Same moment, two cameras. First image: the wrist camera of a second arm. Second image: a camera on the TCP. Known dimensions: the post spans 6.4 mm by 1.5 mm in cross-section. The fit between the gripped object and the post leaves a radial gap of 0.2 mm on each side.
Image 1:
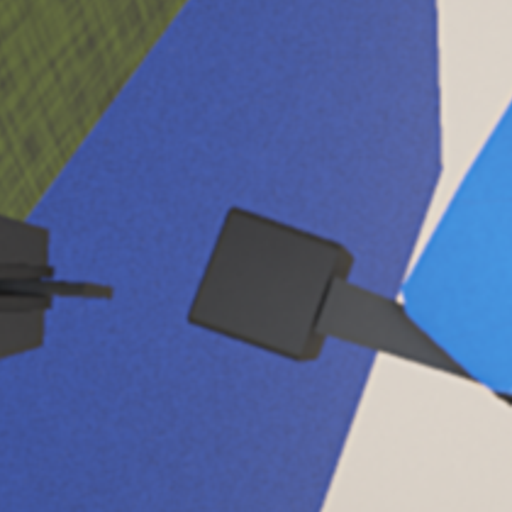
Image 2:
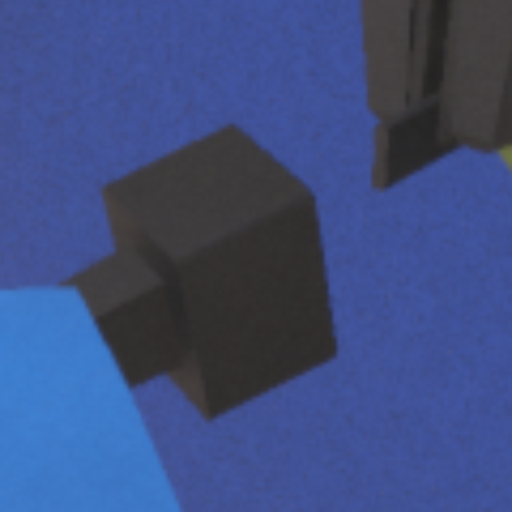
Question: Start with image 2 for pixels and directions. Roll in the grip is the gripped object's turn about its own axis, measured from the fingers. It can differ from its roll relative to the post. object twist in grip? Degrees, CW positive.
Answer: -4°
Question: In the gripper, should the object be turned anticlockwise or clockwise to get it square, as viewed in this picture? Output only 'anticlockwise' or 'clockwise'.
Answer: clockwise
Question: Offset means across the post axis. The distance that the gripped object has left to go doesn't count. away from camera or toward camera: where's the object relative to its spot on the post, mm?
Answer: toward camera, 2.3 mm
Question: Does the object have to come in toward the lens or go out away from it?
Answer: out
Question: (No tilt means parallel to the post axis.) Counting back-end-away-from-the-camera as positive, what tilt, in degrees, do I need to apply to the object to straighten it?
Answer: -19 degrees
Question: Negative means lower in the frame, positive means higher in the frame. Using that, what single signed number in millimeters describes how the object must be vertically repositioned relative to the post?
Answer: +2.2 mm
